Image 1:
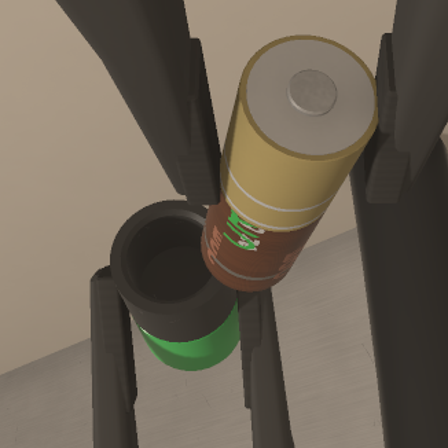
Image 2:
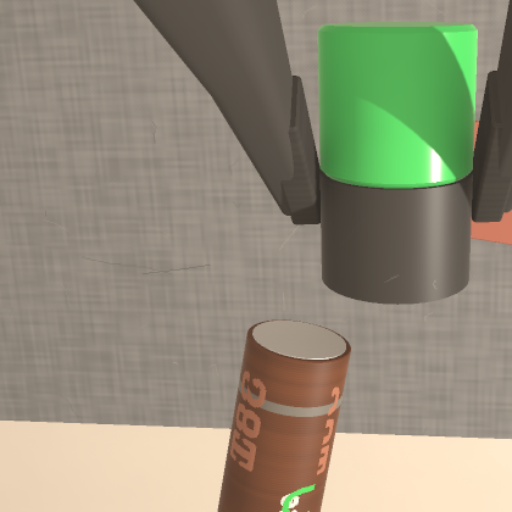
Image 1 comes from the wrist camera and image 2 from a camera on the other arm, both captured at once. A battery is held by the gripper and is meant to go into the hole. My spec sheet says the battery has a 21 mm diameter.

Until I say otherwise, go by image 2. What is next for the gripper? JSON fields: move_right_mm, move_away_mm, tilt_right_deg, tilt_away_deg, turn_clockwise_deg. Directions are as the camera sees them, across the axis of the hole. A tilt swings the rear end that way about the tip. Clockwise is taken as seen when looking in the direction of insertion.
{"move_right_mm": 19.0, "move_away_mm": 2.5, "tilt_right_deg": 11, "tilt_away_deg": 5, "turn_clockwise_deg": 0}
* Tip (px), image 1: (248, 245)
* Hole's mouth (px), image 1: (170, 255)
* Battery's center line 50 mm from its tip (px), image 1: (287, 152)
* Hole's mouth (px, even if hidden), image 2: (395, 275)
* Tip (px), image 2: (299, 338)
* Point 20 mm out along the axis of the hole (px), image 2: (394, 366)
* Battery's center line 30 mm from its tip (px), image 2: (275, 475)
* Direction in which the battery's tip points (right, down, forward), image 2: [0.18, -0.97, -0.15]
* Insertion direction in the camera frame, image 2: [-0.01, -0.97, -0.24]
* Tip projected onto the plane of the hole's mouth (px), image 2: (298, 280)
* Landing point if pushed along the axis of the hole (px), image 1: (251, 266)
